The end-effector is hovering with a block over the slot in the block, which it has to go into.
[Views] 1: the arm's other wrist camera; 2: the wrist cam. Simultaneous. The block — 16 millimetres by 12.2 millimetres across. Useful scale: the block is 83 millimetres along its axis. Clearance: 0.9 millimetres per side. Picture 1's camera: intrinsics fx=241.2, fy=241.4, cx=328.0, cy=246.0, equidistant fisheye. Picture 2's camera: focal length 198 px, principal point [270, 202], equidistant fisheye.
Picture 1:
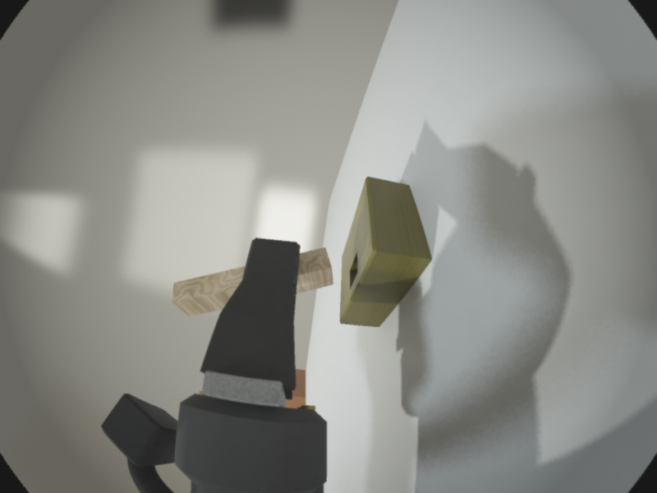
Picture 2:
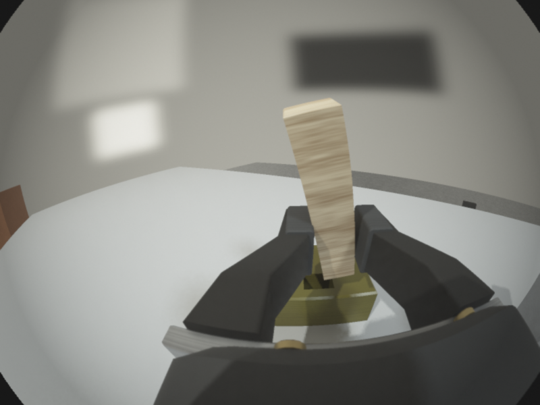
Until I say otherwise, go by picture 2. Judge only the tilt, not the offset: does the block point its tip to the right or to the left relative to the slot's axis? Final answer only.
Right
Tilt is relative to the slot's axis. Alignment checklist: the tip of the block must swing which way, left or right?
left
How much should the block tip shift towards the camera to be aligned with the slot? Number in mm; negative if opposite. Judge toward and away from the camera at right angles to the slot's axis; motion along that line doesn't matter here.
-4
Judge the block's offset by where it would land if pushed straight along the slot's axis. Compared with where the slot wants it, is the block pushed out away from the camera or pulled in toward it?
Pulled in
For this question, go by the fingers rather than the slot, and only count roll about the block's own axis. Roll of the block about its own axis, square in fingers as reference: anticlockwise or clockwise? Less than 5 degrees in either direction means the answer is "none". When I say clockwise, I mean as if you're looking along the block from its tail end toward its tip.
none
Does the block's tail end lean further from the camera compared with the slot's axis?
No
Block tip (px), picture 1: [329, 266]
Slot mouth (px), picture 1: [353, 271]
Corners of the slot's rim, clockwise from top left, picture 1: [357, 250], [357, 272], [349, 290], [350, 270]
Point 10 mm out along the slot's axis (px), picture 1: [335, 268]
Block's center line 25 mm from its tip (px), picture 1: [280, 278]
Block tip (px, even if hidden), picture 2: [337, 268]
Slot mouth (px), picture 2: [318, 281]
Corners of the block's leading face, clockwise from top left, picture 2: [322, 262], [349, 257], [353, 274], [325, 279]
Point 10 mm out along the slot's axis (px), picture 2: [319, 268]
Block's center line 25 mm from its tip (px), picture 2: [334, 238]
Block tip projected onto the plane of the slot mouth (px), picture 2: [334, 286]
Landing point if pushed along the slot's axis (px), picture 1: [357, 270]
